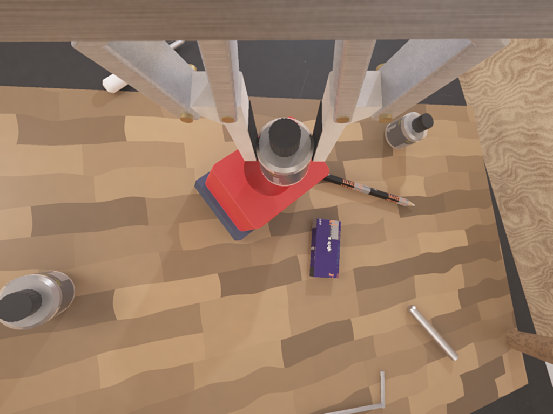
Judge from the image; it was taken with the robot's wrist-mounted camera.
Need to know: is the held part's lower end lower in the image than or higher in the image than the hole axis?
higher
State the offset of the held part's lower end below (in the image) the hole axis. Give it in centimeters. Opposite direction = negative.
-0.2
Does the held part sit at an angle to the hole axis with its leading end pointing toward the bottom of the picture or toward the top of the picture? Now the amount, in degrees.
2° down
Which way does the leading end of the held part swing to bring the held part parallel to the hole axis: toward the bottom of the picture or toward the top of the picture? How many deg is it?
2° up
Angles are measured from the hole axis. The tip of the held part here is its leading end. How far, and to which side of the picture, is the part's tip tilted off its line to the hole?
21° to the right
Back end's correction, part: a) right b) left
a
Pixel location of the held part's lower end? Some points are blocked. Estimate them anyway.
x=284, y=163
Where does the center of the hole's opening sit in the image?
x=269, y=170
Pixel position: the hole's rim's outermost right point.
x=293, y=172
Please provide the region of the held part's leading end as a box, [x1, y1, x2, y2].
[263, 143, 305, 183]
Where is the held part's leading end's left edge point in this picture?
x=263, y=163
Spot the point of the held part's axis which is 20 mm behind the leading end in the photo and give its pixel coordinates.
x=284, y=150
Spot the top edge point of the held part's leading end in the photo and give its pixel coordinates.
x=284, y=143
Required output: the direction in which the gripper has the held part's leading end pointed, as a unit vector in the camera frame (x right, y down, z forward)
[0.03, 0.17, 0.99]
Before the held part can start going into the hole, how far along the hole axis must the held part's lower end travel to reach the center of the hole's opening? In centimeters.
1.2 cm
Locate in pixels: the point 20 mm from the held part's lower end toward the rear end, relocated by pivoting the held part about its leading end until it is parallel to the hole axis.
x=298, y=153
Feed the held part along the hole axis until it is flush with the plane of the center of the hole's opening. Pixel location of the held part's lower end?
x=277, y=168
